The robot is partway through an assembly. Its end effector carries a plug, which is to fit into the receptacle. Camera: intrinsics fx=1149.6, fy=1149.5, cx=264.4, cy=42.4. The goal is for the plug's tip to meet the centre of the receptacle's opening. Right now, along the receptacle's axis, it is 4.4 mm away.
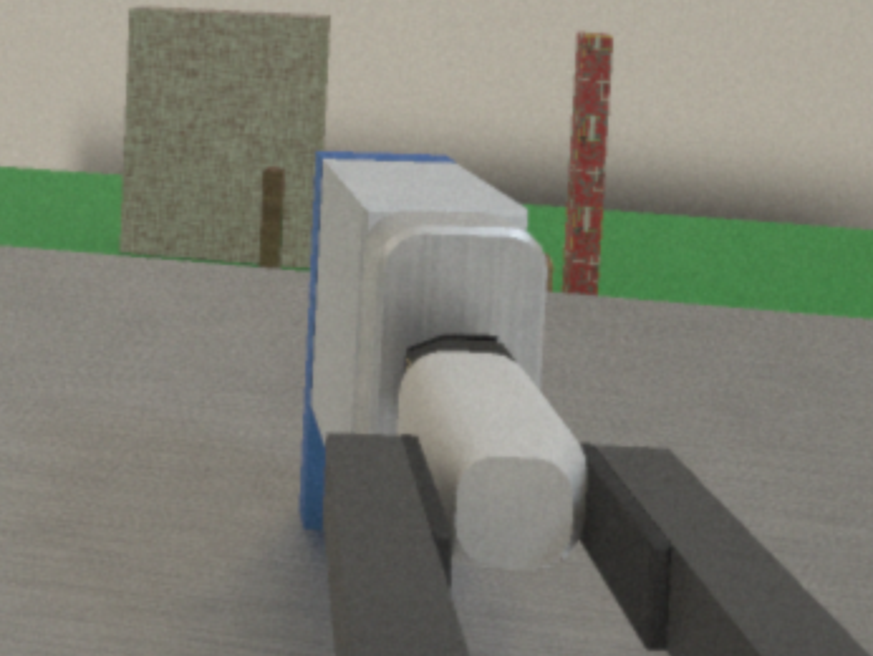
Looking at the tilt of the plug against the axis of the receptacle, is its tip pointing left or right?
Right

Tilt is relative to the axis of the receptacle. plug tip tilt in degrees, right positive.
6

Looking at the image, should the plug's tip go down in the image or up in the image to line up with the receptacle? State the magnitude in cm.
0.06 cm down

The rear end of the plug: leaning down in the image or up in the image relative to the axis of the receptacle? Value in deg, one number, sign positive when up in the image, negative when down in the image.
4

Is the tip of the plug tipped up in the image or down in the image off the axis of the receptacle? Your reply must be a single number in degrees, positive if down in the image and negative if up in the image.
4
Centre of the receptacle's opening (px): (449, 383)
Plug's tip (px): (452, 389)
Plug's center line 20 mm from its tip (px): (473, 431)
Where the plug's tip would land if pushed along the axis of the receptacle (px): (445, 379)
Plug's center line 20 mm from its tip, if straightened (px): (487, 439)
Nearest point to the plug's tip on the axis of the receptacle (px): (456, 393)
